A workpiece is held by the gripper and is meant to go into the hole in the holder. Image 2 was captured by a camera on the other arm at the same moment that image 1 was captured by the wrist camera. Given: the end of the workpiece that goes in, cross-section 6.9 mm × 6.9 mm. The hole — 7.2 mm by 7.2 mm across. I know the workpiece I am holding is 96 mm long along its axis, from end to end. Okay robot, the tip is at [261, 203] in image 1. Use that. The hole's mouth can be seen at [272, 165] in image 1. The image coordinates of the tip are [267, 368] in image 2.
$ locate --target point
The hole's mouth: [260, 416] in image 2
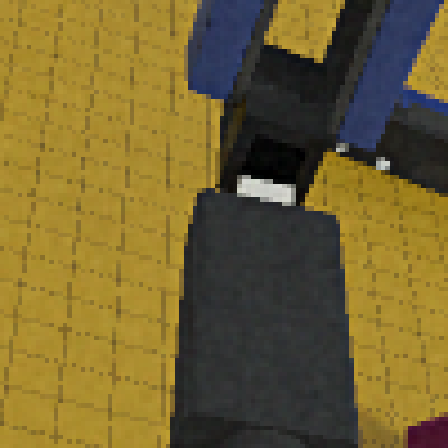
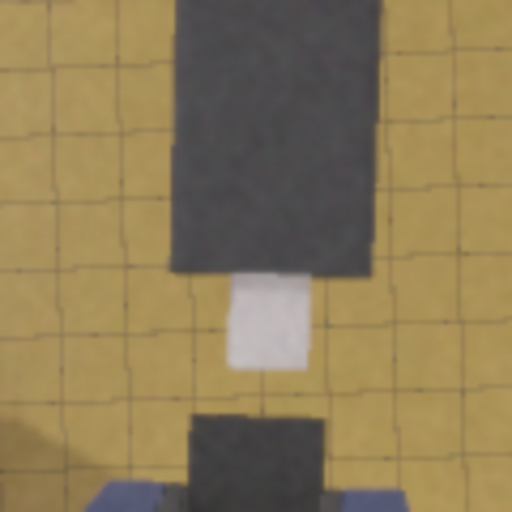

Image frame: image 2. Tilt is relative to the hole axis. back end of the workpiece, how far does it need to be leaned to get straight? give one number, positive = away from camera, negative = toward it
+2°
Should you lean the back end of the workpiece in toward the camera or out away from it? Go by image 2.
away
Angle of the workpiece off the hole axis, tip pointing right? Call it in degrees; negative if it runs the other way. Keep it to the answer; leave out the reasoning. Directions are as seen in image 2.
0
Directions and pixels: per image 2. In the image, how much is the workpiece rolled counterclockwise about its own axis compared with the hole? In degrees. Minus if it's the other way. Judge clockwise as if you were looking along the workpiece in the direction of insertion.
+7
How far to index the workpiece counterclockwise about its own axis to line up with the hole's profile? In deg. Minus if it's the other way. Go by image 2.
-7
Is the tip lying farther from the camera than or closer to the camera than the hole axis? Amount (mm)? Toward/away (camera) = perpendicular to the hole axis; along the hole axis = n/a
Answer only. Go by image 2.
3.5 mm farther
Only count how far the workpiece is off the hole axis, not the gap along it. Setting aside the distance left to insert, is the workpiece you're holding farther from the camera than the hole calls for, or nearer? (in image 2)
Farther
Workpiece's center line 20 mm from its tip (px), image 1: [262, 284]
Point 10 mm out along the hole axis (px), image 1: [272, 204]
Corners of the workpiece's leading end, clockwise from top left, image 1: [241, 174], [293, 185], [281, 231], [229, 220]
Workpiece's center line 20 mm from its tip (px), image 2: [273, 144]
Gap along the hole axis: 4.3 mm
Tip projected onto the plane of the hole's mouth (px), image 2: [265, 415]
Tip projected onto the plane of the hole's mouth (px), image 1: [261, 186]
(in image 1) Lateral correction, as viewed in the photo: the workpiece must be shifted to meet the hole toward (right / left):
Right
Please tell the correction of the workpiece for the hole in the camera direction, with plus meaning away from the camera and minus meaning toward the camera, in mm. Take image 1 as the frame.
-3.2 mm
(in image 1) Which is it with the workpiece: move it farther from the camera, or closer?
Move it closer to the camera, 3.2 mm.
